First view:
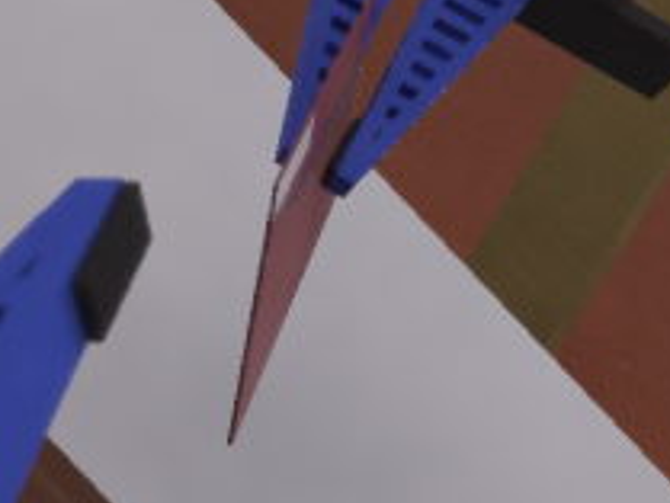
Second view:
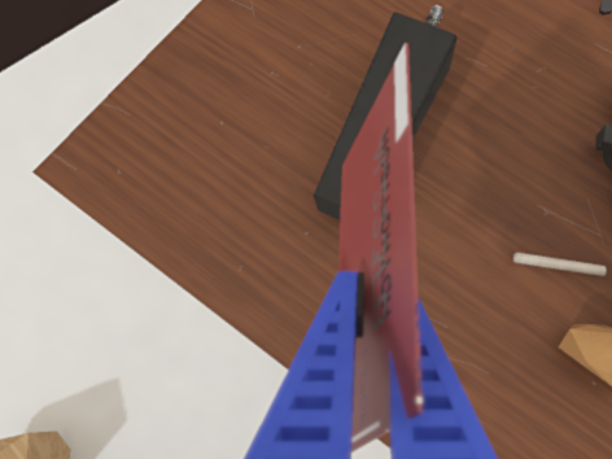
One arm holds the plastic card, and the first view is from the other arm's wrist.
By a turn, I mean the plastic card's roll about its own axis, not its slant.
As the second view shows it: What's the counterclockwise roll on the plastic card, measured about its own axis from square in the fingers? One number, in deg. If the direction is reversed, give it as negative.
-18
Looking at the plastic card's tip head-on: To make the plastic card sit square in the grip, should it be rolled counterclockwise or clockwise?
Clockwise
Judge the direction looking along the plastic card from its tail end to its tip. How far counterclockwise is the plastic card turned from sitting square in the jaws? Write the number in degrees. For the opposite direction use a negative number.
-18
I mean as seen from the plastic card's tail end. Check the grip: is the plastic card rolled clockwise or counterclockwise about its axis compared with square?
Clockwise
